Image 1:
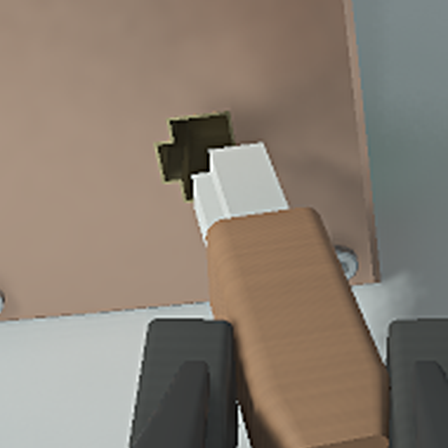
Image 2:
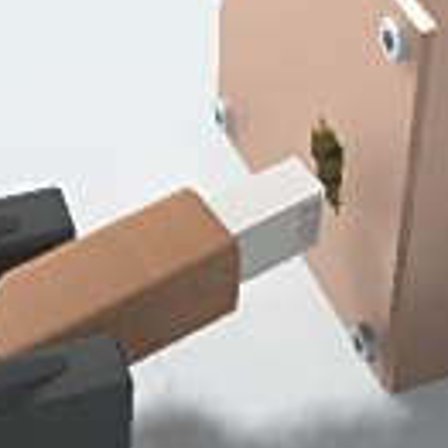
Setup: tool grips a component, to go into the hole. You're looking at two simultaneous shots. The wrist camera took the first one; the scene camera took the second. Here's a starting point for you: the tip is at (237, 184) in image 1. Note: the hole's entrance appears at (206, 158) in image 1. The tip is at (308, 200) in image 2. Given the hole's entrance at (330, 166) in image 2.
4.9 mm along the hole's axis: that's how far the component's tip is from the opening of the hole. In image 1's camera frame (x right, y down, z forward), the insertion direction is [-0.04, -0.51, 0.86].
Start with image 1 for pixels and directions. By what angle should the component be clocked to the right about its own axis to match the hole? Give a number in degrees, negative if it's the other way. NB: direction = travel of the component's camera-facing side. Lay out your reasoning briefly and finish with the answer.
Across its tip, its midline runs from (202, 189) to (272, 179)
Matched to the hole, that would run from (202, 192) to (271, 175)
So it's rolled about 6° to the right
Answer: -6
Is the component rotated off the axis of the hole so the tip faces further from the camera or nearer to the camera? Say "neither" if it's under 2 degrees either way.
neither
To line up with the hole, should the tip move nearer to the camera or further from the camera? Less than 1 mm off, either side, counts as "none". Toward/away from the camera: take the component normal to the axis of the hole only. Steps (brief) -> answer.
Image 1: tip at (237, 184), hole at (206, 158)
Image 2: tip at (308, 200), hole at (330, 166)
Let g be the gap along the axis, d the offset away from image 1's camera, and s the offset to the right in image 1
s ≈ 4.0 mm
In image 1 it looks 3.0 mm out along the axis: 0.55 g + 0.83 d - 0.02 s = 3.0
In image 2 it looks 3.9 mm out along the axis: 0.94 g + 0.29 d - 0.19 s = 3.9
Solving: g = 4.8 mm, d = 0.5 mm
Answer: none
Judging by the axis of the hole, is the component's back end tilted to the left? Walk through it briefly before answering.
Tip at (237, 184)
30 mm back along its center line: (295, 349)
If it were straight, that would be at (235, 350)
The difference has a component of 60.1 px to the right
At about 9.69 px/mm, that's 60.1 / 9.69 = 6.2 mm
Its back end leans asin(6.2 / 30) = 12° that way, so its tip points to the left
Answer: no
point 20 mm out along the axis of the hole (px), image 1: (200, 256)
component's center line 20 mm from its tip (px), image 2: (180, 264)
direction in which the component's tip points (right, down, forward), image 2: [0.83, -0.36, 0.41]
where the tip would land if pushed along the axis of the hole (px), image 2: (341, 190)
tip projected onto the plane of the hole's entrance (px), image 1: (237, 161)
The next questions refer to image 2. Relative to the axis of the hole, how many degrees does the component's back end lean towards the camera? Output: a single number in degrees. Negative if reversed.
6
